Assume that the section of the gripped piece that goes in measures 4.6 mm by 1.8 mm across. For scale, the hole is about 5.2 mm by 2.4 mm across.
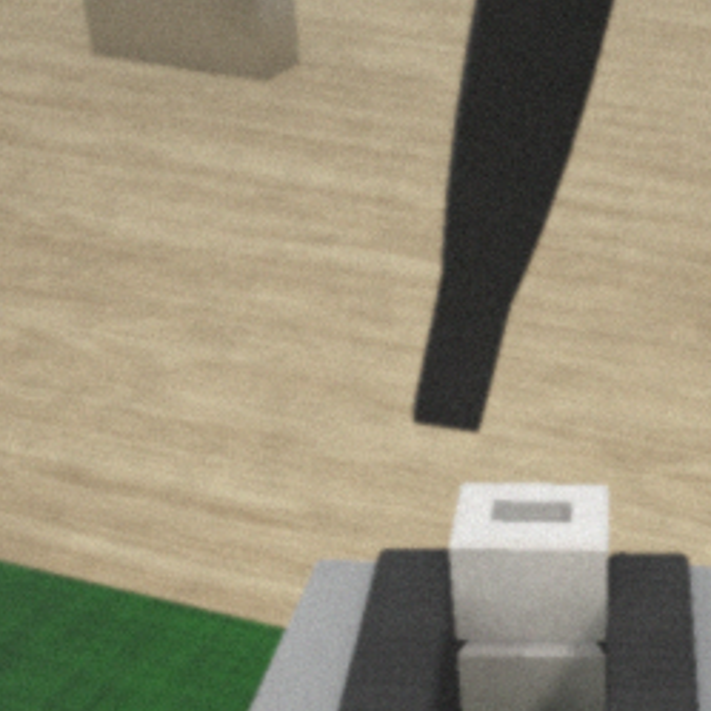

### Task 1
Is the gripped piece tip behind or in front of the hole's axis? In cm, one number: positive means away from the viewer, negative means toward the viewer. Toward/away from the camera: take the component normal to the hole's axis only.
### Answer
0.8
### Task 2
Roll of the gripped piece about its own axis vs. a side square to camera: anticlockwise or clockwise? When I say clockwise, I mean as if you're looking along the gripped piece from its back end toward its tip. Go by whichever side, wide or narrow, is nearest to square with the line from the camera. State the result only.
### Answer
anticlockwise
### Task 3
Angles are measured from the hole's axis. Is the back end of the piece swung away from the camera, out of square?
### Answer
No
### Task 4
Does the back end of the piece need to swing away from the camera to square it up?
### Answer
Yes
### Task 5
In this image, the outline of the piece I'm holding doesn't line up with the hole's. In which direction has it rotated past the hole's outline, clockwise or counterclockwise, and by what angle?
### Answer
Counterclockwise, 9°.
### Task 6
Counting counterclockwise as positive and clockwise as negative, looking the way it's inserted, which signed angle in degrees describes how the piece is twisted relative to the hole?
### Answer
9°
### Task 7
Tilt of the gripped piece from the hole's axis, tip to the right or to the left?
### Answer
left
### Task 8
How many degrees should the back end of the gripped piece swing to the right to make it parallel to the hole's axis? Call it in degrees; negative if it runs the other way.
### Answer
-15
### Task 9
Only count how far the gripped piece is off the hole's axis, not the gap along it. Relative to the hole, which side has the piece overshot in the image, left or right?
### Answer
Left
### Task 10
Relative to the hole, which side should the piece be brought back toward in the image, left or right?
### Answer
Right
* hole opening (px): [531, 511]
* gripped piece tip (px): [445, 421]
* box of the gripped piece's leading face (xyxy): [411, 409, 479, 433]
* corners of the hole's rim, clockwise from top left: [493, 500], [572, 501], [571, 522], [489, 521]
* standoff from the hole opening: 0.2 cm
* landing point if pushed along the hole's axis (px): [447, 450]
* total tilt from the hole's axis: 15°
